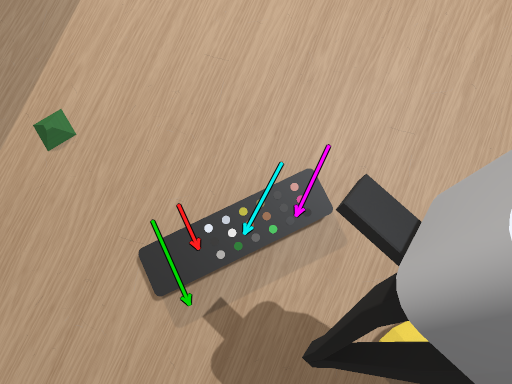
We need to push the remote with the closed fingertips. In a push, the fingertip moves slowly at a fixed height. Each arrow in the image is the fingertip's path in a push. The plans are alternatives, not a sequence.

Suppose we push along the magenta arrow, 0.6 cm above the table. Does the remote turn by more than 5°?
Yes

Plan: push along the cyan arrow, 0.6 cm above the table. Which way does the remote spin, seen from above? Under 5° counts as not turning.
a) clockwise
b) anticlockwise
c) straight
a

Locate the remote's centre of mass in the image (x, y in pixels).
(237, 231)
